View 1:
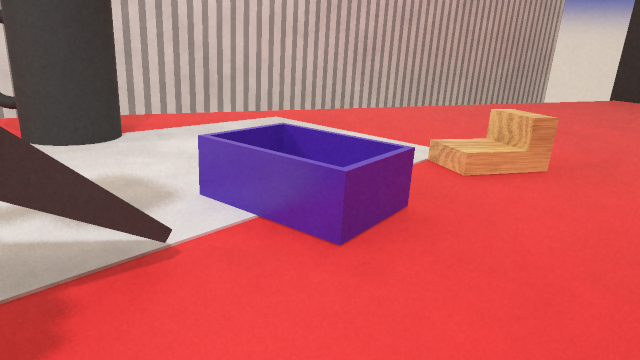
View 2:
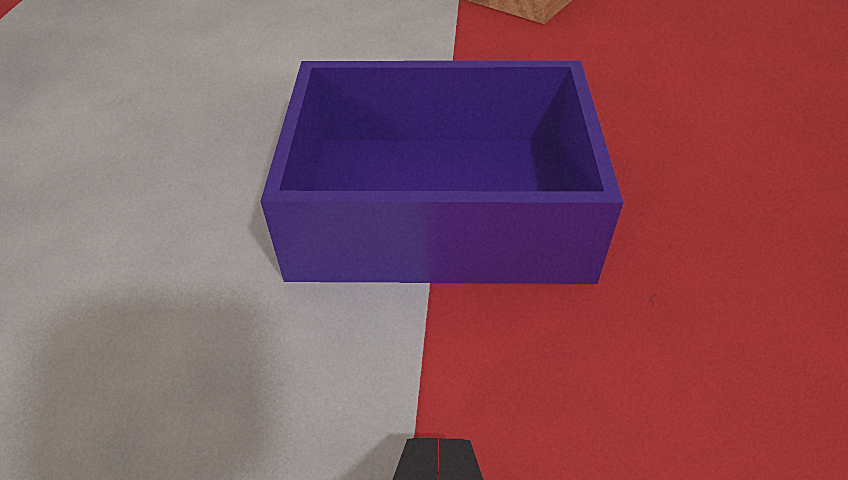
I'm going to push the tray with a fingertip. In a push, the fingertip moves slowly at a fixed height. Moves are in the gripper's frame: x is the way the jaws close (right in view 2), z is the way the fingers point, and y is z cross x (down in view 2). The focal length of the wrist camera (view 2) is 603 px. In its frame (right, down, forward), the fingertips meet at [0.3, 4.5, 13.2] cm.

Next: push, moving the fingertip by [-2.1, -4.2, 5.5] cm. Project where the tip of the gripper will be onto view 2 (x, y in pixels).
[372, 220]

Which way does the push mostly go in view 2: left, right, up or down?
up

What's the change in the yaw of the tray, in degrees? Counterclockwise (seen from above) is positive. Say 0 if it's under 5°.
-14

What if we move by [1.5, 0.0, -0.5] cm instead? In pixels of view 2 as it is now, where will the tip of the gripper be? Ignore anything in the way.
[507, 460]
